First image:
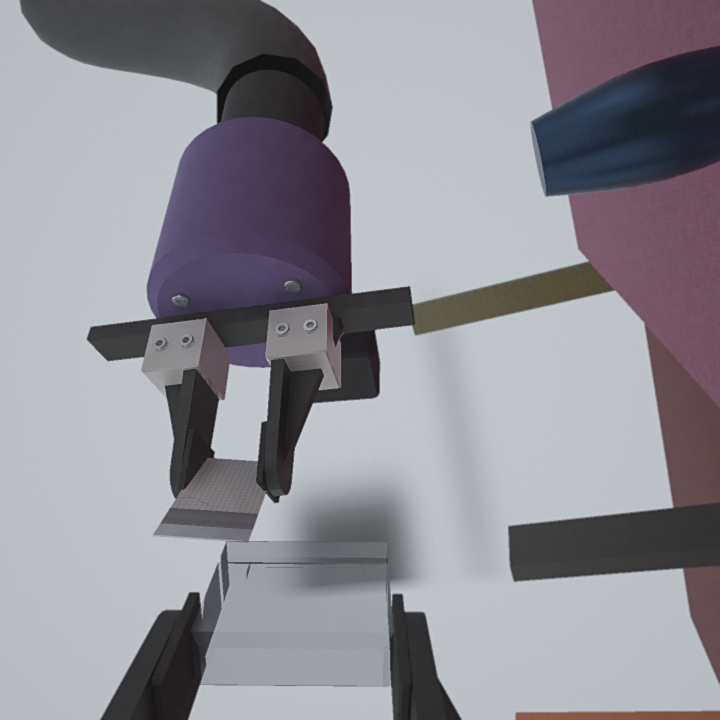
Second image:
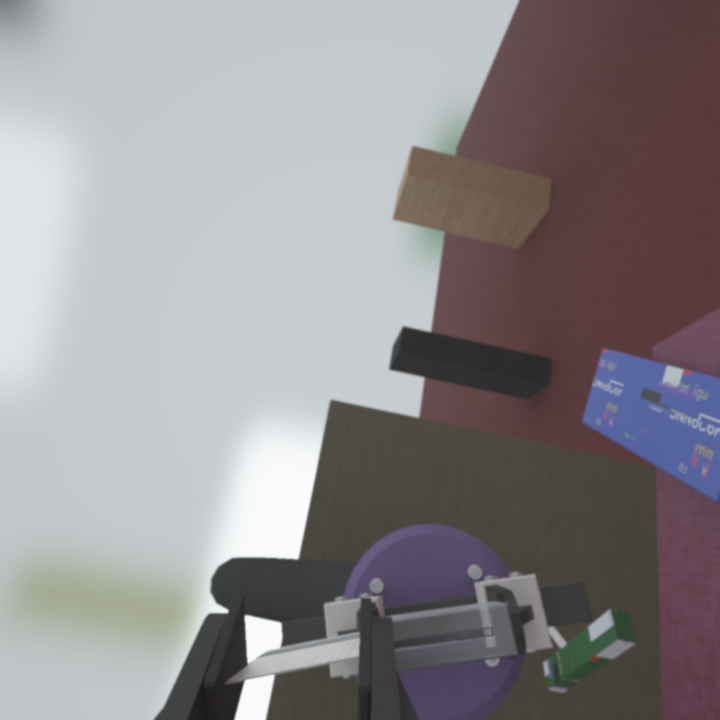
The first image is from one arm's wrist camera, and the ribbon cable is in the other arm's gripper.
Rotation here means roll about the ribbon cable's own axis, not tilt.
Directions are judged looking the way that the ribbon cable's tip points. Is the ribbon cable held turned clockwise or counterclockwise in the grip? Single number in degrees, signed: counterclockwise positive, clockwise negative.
+12
